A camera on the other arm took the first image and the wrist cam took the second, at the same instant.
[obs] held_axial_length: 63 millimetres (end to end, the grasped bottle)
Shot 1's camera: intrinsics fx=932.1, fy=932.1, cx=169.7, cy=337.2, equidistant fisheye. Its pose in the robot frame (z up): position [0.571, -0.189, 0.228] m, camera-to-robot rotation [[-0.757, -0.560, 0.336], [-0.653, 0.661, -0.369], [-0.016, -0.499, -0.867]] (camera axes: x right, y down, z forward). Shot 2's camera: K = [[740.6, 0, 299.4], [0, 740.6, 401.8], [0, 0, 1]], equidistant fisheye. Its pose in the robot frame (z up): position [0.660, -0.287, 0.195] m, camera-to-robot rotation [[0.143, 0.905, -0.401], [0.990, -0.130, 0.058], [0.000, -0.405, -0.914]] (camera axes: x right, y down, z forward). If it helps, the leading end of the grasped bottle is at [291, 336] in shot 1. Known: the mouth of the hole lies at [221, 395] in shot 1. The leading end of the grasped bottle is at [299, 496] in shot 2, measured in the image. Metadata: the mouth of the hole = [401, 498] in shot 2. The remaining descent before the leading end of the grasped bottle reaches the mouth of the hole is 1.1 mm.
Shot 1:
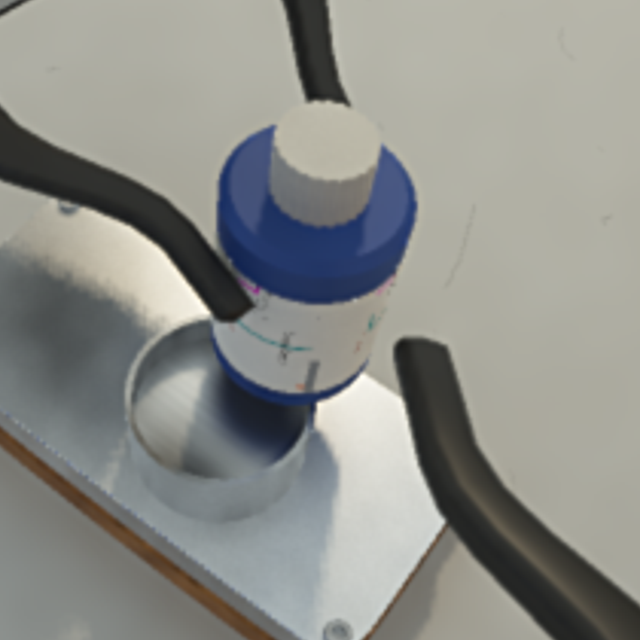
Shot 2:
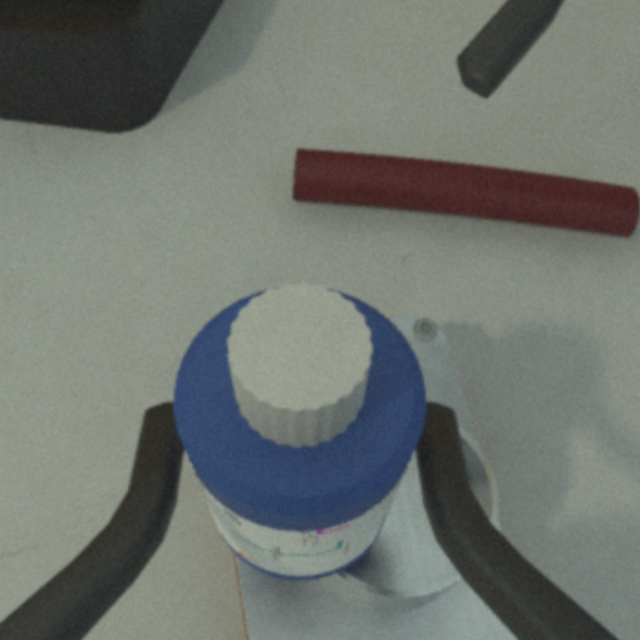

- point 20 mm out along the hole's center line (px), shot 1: [224, 348]
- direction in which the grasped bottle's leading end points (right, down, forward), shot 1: [0.02, 0.50, 0.87]
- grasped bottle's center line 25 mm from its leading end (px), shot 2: [299, 453]
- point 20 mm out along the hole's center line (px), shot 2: [416, 465]
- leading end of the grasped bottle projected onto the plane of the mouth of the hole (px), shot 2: [299, 498]
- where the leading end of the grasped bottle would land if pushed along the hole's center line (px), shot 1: [291, 339]
